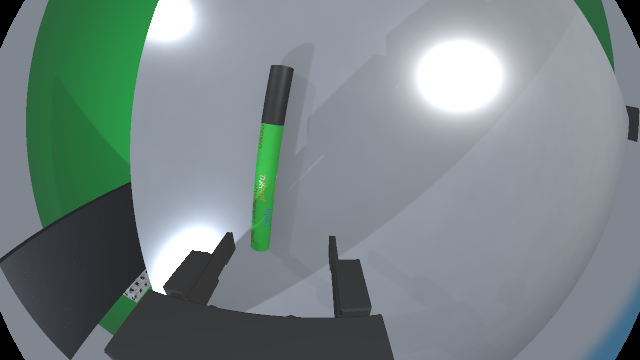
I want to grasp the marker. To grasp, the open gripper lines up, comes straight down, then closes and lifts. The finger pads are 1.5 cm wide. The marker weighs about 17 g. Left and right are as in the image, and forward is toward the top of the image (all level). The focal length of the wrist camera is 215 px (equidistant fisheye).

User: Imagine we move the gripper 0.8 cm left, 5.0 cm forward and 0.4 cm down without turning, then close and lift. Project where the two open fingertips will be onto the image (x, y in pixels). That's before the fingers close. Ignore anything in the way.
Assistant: (216, 173) and (317, 173)

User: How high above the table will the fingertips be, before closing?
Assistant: 2.4 cm

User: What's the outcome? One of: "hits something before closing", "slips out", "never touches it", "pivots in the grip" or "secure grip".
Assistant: never touches it

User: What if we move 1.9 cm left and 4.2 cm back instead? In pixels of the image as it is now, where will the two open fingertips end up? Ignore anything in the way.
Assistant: (223, 278) and (303, 285)

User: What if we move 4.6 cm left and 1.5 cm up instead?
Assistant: (174, 245) and (259, 255)

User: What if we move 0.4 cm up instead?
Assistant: (232, 243) and (328, 247)
